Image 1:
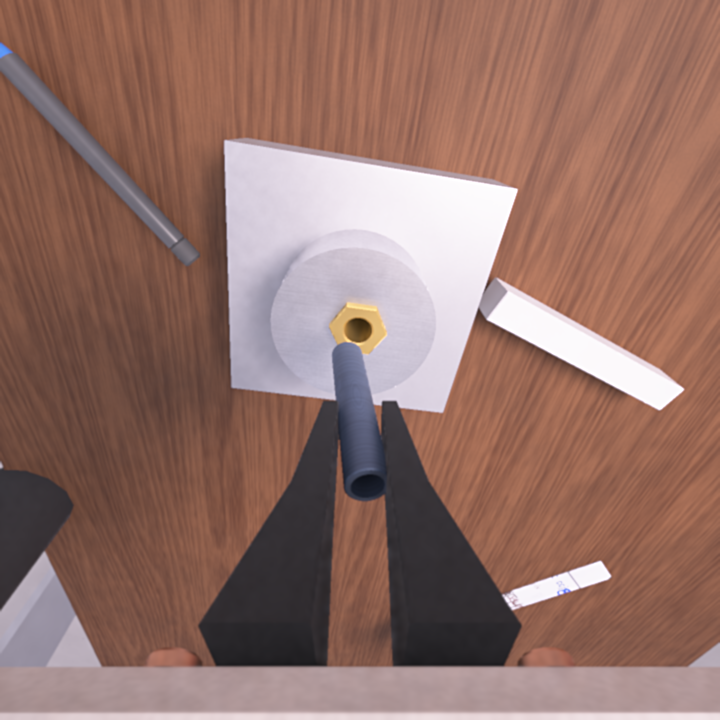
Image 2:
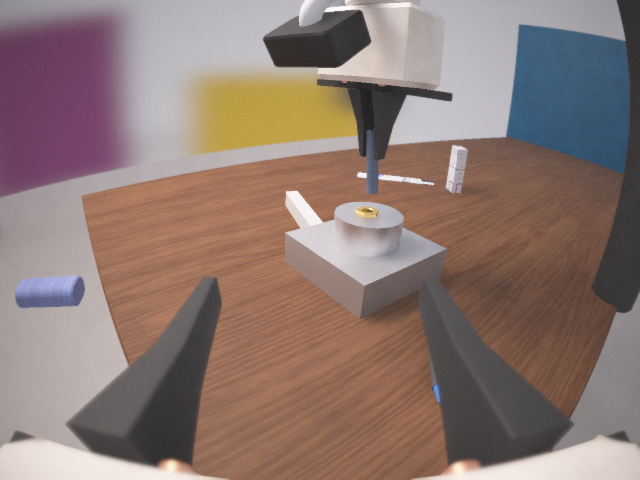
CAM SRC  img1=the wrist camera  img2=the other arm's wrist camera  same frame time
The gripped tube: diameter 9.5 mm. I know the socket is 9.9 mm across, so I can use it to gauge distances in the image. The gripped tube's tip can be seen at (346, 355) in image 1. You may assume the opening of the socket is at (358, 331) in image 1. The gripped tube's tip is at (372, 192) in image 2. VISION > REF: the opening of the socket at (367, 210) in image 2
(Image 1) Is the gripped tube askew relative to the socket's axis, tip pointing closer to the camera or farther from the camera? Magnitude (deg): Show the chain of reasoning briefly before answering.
Tip at (346, 355)
50 mm back along its center line: (366, 481)
If it were straight, that would be at (339, 482)
The difference has a component of 1.0 px closer to the camera
At about 3.44 px/mm, that's 1.0 / 3.44 = 0.3 mm
Its back end leans asin(0.3 / 50) = 0° that way
=> 0 degrees
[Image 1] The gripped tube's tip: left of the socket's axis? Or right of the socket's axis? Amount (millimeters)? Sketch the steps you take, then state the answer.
Tip at (346, 355), socket at (358, 331)
Gap along the axis ≈ 16.9 mm
Pushed straight in, it lands at (348, 330)
Its miss has a component of 9.8 px left
Scale that way ≈ 2.87 px/mm
Offset = 9.8 / 2.87 = 3.4 mm
=> Left, 3.4 mm
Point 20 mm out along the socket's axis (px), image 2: (369, 187)
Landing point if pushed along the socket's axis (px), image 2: (370, 211)
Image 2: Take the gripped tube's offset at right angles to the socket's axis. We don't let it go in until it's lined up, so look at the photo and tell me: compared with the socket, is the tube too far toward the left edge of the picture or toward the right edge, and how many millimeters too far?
Toward the right edge, 2.6 mm
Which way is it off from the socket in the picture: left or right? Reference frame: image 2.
Right
